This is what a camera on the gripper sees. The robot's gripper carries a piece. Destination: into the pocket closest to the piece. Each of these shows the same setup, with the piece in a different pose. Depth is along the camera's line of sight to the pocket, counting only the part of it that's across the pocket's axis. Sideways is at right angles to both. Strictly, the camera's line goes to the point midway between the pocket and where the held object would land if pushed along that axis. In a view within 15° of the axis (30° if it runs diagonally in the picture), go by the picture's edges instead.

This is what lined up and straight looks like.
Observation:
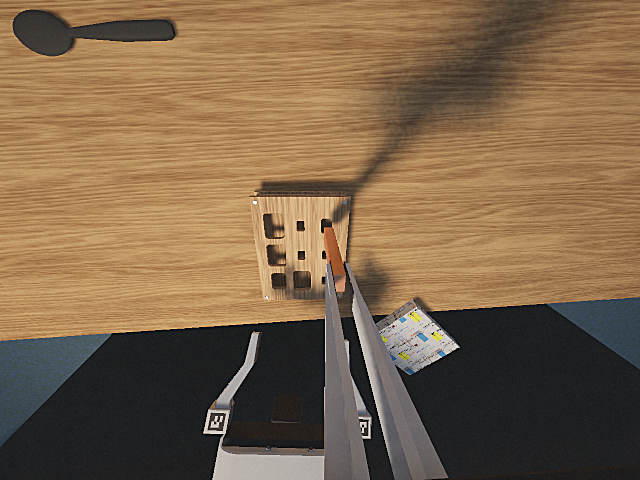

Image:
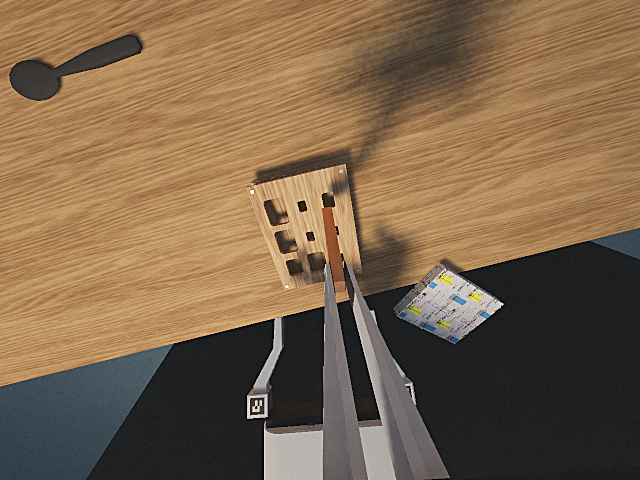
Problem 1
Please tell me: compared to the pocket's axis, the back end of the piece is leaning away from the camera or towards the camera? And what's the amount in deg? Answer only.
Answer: away, 20 degrees

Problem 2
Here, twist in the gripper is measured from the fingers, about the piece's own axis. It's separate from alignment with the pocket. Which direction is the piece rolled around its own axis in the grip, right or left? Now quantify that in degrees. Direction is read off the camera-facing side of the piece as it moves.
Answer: left, 8 degrees

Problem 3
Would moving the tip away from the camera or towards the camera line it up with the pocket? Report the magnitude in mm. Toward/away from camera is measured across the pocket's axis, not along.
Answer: towards, 3 mm

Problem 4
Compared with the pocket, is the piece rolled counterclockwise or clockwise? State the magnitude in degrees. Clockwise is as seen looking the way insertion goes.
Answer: clockwise, 5 degrees

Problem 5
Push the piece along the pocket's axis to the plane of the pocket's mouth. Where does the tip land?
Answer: (324, 204)

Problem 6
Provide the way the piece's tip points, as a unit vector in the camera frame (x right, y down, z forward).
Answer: [-0.08, -0.73, 0.68]

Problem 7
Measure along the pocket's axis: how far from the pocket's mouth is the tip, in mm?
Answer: Hard to tell from this far: roughly 14 to 37 mm. A closer look would settle it.

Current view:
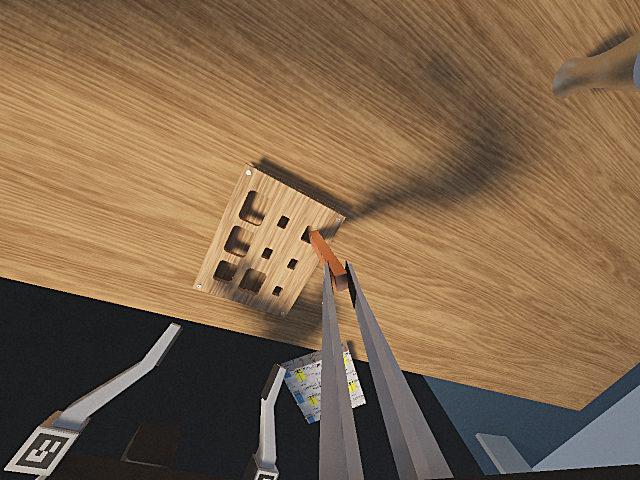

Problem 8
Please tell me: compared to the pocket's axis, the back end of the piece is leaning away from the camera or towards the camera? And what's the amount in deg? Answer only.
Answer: away, 4 degrees

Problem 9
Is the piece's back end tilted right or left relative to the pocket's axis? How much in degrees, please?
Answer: right, 5 degrees

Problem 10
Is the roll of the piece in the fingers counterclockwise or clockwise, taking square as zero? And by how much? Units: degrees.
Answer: counterclockwise, 10 degrees

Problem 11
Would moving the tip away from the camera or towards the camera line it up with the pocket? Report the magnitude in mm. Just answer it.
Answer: towards, 3 mm

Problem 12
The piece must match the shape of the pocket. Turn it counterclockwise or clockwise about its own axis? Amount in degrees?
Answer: clockwise, 40 degrees

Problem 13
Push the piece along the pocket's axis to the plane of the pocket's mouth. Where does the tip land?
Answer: (313, 236)

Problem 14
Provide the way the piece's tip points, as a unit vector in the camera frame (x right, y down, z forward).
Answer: [-0.26, -0.39, 0.88]

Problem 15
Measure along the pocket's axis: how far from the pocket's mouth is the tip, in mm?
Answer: Hard to tell from this far: roughly 0 to 9 mm. A closer look would settle it.

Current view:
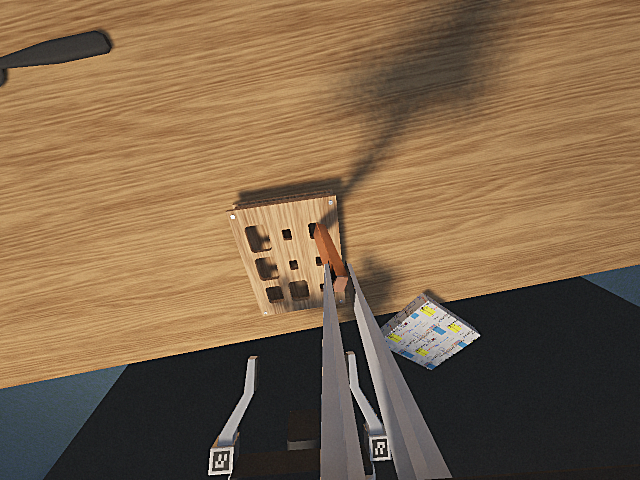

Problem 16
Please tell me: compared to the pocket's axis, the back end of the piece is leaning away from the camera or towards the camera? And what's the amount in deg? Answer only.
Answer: away, 4 degrees

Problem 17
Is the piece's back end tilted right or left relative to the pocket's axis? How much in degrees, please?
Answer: right, 5 degrees

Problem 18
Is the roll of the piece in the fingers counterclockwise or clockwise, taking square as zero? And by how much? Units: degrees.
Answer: clockwise, 12 degrees

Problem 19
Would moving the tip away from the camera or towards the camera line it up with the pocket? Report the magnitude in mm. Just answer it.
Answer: 0 mm

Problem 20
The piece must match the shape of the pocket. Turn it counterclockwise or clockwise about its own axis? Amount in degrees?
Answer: counterclockwise, 20 degrees

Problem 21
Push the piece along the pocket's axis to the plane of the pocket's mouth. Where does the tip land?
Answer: (319, 229)

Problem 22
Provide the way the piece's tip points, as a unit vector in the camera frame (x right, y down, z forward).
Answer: [-0.18, -0.50, 0.85]

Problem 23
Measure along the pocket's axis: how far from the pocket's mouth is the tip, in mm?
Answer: 1 mm

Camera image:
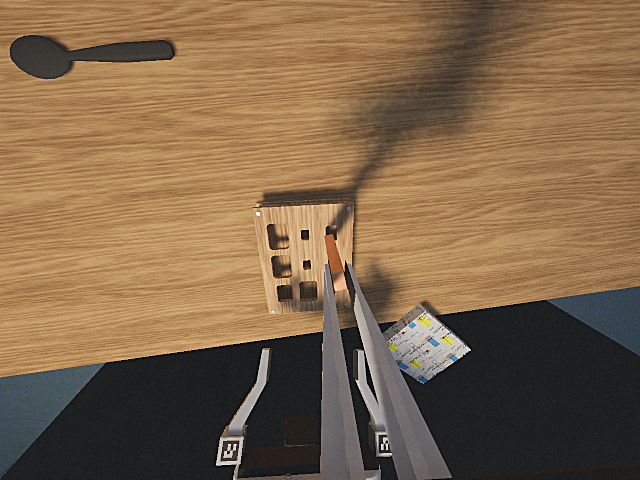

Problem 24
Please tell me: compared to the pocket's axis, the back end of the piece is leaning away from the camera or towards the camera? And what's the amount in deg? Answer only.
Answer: towards, 5 degrees

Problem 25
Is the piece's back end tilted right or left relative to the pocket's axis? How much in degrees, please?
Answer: left, 2 degrees

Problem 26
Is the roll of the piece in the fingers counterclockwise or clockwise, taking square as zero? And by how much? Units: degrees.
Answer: counterclockwise, 13 degrees

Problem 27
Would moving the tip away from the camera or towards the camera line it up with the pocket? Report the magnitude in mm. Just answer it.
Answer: towards, 1 mm

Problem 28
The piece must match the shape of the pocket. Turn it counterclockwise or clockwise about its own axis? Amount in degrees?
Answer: clockwise, 11 degrees

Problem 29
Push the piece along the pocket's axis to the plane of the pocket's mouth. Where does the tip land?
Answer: (327, 235)

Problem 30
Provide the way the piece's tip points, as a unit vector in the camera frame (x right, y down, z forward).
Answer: [-0.03, -0.33, 0.94]

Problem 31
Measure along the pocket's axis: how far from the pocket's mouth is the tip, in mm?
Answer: Hard to tell from this far: roughly 0 to 23 mm. A closer look would settle it.

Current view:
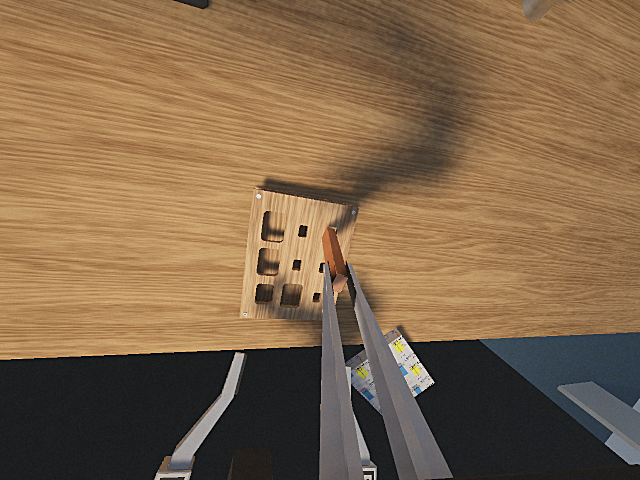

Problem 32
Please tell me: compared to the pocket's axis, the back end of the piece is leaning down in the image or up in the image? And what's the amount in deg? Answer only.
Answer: down, 8 degrees

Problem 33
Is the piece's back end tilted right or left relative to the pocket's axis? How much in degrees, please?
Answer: left, 8 degrees

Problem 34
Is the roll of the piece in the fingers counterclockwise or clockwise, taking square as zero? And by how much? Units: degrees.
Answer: clockwise, 20 degrees

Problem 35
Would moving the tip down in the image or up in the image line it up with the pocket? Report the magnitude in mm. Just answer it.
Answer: down, 2 mm

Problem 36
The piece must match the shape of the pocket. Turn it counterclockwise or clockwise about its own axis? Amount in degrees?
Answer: counterclockwise, 9 degrees

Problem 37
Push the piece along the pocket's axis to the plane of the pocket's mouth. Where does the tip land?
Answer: (327, 233)

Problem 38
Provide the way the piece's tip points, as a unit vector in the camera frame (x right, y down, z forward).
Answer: [-0.05, -0.44, 0.90]

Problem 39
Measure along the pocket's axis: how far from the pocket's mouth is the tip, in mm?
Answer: Hard to tell from this far: roughly 0 to 10 mm. A closer look would settle it.

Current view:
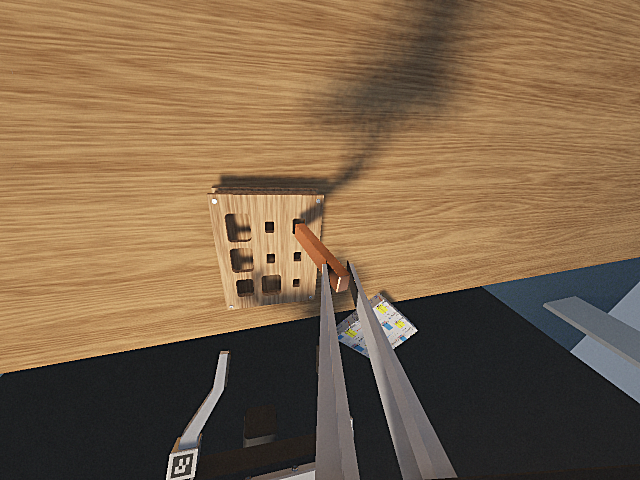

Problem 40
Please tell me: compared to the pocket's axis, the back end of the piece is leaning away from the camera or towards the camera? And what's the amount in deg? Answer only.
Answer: away, 7 degrees

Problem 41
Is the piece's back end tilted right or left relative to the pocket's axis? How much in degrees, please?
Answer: right, 11 degrees

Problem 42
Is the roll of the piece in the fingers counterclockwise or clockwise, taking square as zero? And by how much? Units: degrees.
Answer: clockwise, 6 degrees

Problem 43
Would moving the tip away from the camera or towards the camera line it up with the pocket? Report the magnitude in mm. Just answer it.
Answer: away, 2 mm

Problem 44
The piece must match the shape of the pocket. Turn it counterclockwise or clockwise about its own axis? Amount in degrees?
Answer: counterclockwise, 2 degrees

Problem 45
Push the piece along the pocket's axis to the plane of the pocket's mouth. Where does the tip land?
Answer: (297, 225)

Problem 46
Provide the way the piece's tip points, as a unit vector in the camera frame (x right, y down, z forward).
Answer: [-0.45, -0.49, 0.75]

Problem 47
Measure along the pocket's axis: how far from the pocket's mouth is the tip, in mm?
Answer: 11 mm

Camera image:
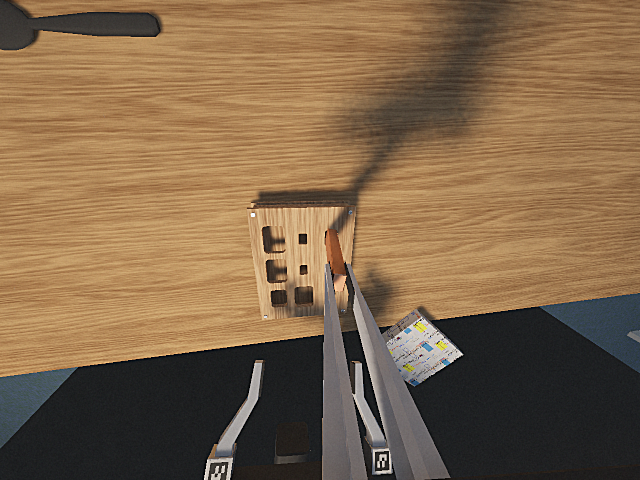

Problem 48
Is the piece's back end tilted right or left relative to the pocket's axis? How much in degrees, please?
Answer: left, 6 degrees

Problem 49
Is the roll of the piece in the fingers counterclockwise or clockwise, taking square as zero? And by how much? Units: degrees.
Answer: clockwise, 9 degrees

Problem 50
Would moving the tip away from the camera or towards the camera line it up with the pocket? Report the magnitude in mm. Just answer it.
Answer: away, 3 mm

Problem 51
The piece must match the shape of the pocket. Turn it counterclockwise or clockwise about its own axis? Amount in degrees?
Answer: counterclockwise, 9 degrees

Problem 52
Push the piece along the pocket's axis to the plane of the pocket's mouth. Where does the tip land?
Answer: (330, 234)

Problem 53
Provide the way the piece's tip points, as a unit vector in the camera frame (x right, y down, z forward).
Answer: [-0.02, -0.42, 0.91]

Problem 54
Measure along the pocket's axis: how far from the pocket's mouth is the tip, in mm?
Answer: 1 mm
